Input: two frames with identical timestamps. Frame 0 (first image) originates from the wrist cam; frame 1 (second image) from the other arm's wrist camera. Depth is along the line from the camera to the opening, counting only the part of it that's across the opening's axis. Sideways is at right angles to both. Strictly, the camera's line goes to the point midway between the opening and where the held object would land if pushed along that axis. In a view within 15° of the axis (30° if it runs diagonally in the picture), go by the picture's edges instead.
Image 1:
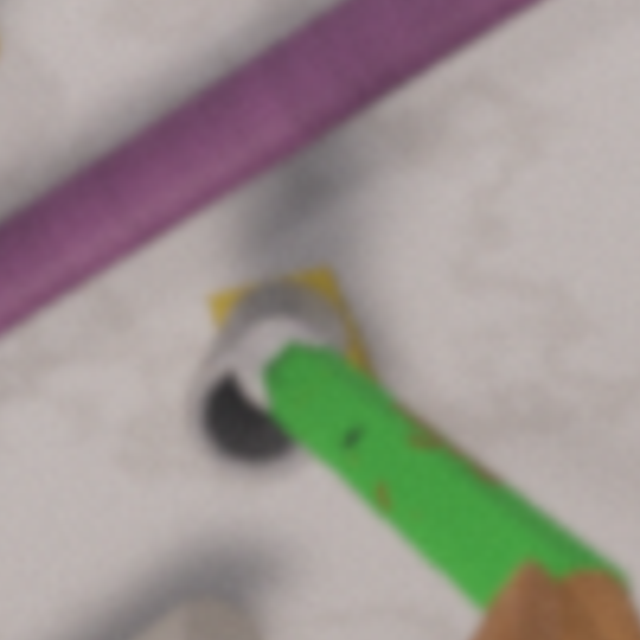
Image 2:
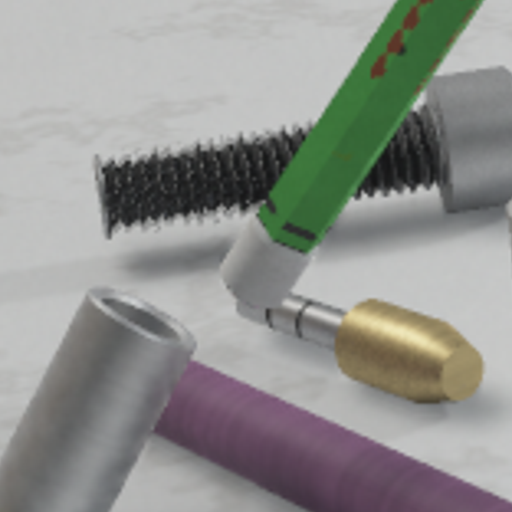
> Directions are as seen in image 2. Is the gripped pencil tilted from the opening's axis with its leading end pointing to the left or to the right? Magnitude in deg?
left, 5°
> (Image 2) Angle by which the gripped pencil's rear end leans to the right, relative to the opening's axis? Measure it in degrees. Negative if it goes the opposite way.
5
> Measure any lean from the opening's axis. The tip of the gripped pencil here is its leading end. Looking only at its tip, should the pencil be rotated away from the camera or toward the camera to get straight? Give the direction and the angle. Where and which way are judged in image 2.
Toward the camera, 21°
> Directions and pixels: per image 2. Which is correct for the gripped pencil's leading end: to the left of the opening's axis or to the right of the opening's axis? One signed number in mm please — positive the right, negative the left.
10.5
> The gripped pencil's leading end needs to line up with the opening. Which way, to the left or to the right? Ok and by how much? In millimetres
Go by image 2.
left, 10.5 mm
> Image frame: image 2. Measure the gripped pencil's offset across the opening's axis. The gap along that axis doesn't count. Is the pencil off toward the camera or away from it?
toward
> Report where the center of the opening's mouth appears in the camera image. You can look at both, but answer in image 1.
(253, 418)
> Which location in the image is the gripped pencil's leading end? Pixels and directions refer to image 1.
(275, 358)
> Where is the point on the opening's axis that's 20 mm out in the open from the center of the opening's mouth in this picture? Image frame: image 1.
(230, 475)
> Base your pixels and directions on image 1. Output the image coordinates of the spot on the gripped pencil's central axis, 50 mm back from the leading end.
(413, 477)
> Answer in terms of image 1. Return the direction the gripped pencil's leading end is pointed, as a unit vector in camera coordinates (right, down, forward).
[-0.36, -0.11, 0.93]
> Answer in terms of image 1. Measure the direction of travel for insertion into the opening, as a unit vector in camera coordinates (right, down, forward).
[0.00, -0.18, 0.98]
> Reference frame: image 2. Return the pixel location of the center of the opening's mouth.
(143, 315)
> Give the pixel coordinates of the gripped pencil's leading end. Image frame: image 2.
(248, 288)
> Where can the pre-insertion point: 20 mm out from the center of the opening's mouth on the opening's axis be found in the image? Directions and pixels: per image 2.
(213, 182)
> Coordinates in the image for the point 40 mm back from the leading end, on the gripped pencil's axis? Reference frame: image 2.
(402, 57)
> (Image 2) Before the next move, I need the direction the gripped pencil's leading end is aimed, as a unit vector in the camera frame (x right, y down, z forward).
[-0.49, 0.75, 0.45]
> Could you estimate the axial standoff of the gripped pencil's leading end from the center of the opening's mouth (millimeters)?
10.4 mm
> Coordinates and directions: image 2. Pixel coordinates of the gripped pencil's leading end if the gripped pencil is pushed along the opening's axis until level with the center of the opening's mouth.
(212, 358)
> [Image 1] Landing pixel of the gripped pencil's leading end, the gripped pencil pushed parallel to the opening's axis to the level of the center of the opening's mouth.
(285, 332)
